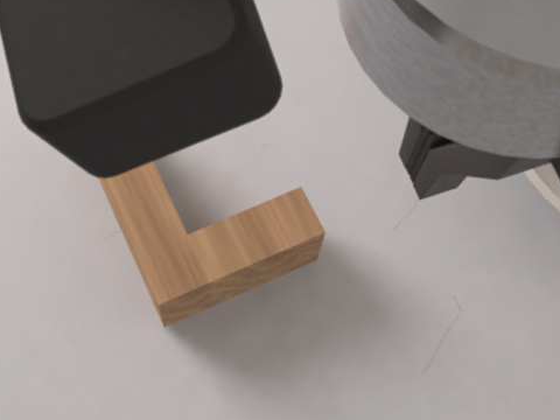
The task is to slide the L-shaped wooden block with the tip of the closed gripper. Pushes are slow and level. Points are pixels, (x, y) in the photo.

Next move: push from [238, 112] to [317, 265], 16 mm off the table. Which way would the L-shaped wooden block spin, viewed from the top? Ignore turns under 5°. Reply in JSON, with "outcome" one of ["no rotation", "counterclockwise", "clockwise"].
{"outcome": "clockwise"}
